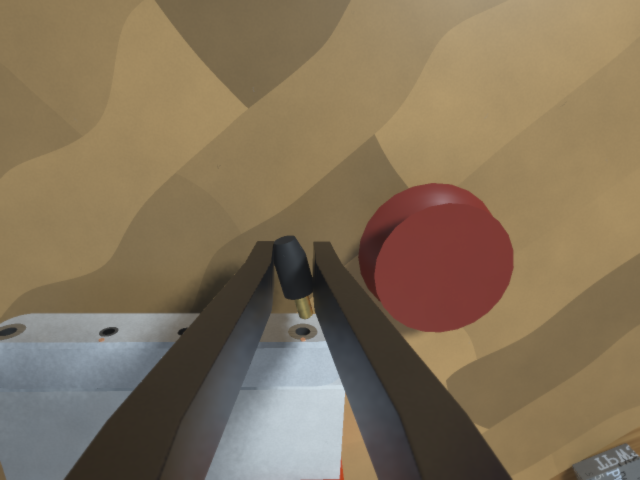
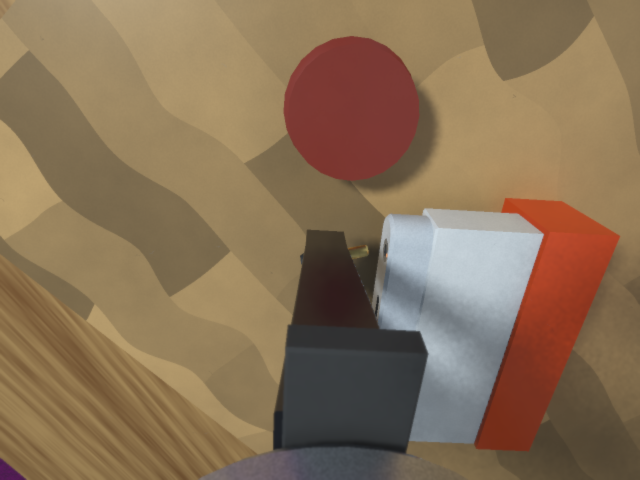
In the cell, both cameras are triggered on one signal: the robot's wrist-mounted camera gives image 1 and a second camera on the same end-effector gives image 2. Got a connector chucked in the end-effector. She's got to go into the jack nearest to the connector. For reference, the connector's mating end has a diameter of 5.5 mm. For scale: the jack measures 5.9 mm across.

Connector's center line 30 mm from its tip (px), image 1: (285, 244)
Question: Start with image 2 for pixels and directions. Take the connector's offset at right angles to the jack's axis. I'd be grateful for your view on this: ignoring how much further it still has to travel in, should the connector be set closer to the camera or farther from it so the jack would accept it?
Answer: farther
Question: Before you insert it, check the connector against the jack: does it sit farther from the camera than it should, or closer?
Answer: Closer
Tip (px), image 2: (368, 250)
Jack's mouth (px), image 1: (302, 331)
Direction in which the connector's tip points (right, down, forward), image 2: [0.98, -0.19, -0.06]
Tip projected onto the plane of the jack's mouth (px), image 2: (386, 251)
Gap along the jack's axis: 8.9 mm
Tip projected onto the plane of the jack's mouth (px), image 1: (306, 336)
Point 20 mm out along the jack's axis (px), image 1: (303, 285)
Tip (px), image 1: (306, 316)
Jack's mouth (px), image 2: (385, 250)
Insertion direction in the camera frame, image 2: [1.00, 0.06, 0.03]
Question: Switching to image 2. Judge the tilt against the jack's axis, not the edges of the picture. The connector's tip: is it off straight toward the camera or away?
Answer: Toward, by 6°.
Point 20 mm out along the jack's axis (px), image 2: (343, 247)
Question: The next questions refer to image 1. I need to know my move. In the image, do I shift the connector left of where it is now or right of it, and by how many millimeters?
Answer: Left of it, 1.4 mm
